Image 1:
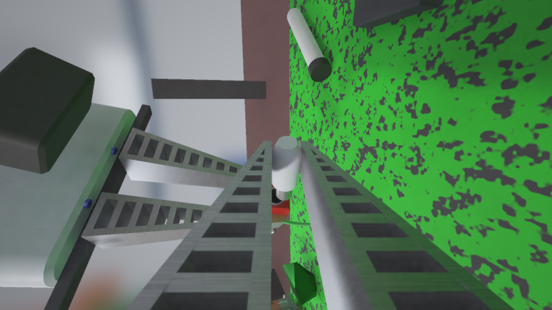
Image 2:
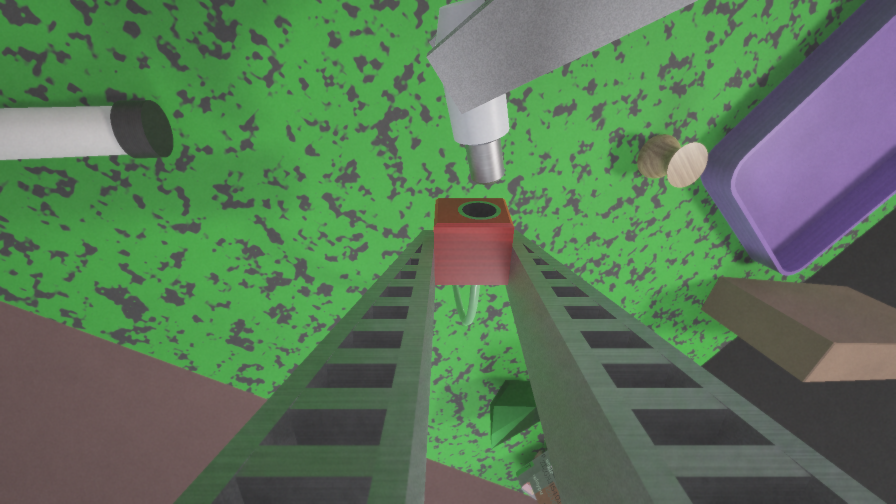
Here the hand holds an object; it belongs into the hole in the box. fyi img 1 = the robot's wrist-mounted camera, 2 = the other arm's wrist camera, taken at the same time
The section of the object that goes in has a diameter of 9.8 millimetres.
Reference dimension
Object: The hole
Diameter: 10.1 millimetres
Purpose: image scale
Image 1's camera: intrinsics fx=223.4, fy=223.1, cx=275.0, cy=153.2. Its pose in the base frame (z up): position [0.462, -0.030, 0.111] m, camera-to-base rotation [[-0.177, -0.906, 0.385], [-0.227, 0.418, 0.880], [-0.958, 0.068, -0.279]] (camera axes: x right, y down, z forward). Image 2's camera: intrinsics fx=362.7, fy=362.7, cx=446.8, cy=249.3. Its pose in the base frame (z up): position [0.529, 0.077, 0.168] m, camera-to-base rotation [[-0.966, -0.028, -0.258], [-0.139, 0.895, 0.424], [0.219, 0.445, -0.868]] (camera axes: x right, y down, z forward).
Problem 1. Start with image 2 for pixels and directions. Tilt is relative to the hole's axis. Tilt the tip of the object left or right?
Left
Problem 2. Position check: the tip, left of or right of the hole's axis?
right
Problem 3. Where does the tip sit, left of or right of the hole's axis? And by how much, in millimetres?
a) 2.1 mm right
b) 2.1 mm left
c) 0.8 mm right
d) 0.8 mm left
a
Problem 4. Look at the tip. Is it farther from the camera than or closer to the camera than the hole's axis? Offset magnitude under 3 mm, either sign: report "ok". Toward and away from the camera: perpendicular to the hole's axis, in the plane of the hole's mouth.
farther
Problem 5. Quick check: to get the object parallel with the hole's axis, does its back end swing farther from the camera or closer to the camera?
farther
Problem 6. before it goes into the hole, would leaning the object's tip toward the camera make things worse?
no
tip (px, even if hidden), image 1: [283, 195]
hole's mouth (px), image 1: [275, 195]
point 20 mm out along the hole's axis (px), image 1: [279, 182]
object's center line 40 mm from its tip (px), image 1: [287, 147]
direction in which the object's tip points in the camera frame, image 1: [-0.01, 0.71, 0.70]
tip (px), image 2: [488, 179]
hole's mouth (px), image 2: [479, 209]
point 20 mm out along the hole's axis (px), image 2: [482, 141]
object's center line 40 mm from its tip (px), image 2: [464, 21]
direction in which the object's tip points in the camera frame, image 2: [0.21, 0.77, 0.60]
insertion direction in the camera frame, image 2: [0.00, 0.85, 0.53]
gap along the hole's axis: 7.9 mm
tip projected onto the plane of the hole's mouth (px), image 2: [486, 203]
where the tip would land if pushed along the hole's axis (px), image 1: [282, 200]
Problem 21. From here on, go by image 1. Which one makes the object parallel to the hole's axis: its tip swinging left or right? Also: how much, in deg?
left, 9°
